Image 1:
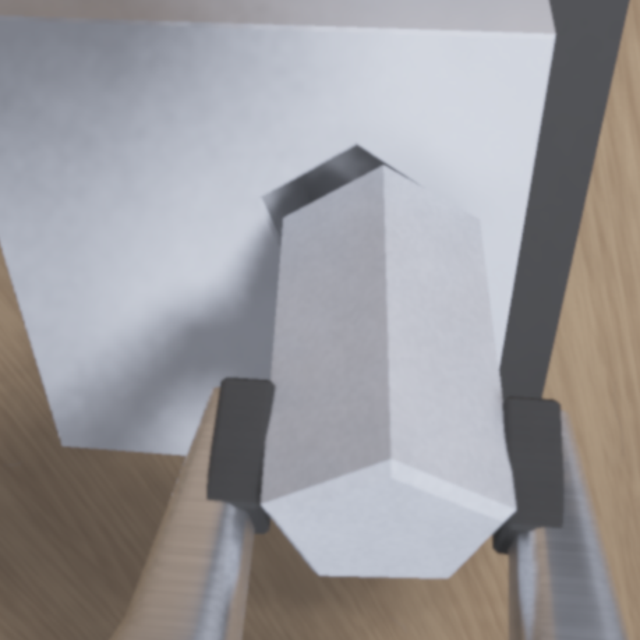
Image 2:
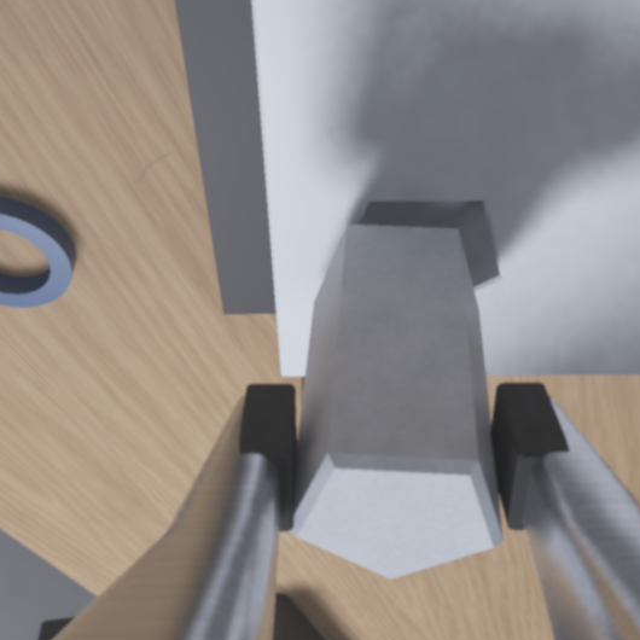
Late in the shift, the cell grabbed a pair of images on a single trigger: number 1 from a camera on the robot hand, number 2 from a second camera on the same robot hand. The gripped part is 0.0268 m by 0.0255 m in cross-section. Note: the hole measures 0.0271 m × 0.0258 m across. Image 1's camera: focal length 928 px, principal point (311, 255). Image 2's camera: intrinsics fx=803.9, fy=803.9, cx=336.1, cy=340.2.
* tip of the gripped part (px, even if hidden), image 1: (380, 234)
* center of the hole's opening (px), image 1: (354, 228)
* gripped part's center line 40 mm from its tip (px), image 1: (385, 491)
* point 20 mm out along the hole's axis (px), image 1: (344, 325)
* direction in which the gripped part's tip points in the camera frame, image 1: [0.03, -0.73, 0.68]
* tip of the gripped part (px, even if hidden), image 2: (397, 280)
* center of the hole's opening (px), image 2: (420, 258)
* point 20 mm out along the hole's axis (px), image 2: (431, 356)
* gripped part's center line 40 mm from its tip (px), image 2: (396, 487)
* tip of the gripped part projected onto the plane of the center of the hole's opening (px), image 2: (396, 266)
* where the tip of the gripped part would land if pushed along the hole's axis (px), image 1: (381, 220)
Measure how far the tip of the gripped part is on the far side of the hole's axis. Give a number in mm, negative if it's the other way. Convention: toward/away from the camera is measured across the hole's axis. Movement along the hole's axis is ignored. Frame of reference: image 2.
1.2
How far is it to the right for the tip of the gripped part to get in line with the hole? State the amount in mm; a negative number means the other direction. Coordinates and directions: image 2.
4.0
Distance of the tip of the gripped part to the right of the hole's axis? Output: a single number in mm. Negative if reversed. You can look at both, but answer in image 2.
-4.0
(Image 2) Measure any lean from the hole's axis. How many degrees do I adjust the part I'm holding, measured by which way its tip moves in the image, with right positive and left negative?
-3°
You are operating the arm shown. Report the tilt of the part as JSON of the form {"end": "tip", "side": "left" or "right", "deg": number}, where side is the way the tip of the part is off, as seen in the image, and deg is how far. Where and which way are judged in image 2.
{"end": "tip", "side": "right", "deg": 3}
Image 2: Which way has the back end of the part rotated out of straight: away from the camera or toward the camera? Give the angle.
Toward the camera, 7°
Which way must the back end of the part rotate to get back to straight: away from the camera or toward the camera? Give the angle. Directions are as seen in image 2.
Away from the camera, 7°
